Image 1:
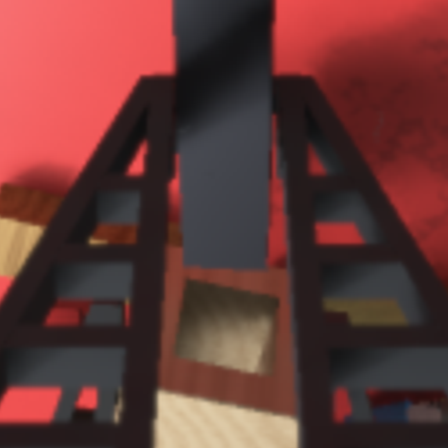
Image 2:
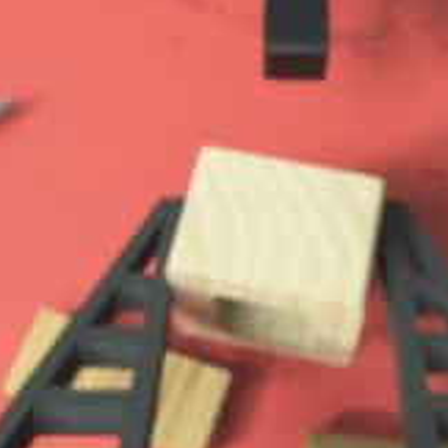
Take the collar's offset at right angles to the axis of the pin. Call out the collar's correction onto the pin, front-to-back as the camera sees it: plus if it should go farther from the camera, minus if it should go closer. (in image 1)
-4 mm
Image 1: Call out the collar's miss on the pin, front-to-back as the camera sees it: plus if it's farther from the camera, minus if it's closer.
+4 mm
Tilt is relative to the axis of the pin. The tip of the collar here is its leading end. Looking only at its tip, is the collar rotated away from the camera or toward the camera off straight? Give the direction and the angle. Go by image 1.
Away from the camera, 3°
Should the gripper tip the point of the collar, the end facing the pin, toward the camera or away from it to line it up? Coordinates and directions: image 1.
Toward the camera
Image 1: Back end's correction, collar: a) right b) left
a
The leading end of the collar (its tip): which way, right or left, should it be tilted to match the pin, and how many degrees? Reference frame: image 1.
Left, 12°
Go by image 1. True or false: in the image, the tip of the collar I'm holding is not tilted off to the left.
True
